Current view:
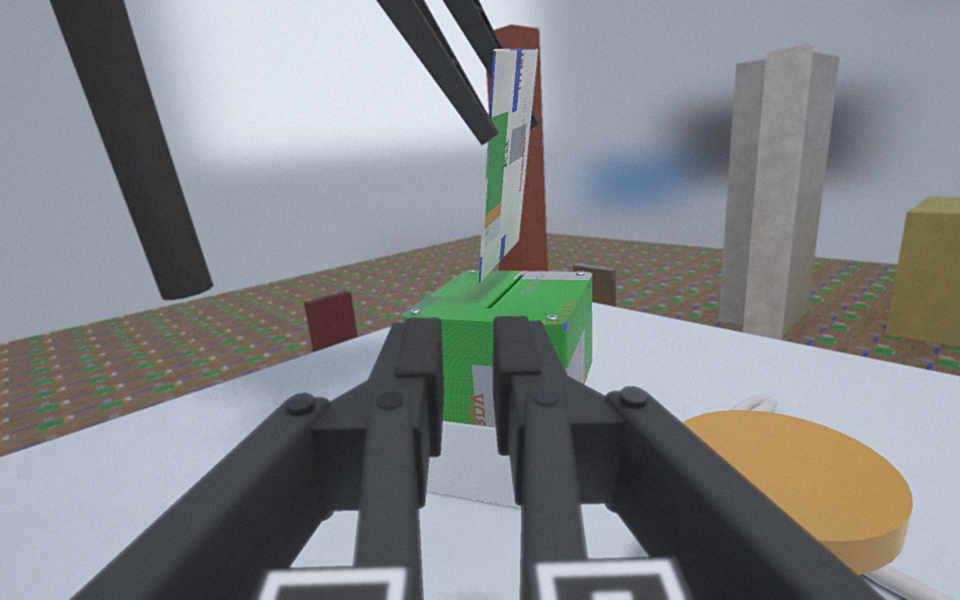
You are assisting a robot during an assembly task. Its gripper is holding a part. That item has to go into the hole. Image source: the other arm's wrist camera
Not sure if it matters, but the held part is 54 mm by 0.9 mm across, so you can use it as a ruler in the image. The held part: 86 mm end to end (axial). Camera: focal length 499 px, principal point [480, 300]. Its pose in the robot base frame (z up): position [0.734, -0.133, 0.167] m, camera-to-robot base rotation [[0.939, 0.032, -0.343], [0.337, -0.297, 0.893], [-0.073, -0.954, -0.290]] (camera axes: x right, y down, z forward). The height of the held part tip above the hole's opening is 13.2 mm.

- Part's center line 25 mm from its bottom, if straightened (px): [497, 204]
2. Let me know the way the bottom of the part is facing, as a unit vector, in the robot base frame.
[-0.19, 0.14, -0.97]
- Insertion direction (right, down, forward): [0.07, 0.95, 0.29]
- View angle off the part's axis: 67°
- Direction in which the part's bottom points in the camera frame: [-0.06, 0.88, 0.47]
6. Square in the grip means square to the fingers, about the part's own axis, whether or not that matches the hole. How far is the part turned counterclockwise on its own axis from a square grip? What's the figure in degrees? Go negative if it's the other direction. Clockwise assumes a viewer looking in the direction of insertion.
0
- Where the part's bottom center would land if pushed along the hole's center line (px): [502, 287]
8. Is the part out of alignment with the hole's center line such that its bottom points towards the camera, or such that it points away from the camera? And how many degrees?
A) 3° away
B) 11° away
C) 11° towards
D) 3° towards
B
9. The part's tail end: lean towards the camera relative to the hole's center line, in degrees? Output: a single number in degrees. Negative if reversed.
11
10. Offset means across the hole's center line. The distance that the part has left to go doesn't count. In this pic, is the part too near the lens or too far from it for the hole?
Too far
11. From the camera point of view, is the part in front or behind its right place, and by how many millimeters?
Behind, 4 mm
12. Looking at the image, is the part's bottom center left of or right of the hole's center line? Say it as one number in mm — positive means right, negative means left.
-2
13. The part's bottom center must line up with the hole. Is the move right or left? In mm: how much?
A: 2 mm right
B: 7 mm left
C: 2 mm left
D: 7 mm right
A
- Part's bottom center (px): [500, 259]
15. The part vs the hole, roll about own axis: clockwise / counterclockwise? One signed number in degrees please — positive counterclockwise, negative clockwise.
-1
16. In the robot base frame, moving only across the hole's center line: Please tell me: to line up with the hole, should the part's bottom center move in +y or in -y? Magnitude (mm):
3 mm -y
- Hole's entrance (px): [507, 289]
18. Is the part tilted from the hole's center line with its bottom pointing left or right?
Left
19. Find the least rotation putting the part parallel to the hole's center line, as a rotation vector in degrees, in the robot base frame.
[-8, -11, 0]
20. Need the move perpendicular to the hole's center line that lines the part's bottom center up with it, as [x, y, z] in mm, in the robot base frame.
[3.4, -3.3, 0.0]
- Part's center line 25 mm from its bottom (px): [505, 206]
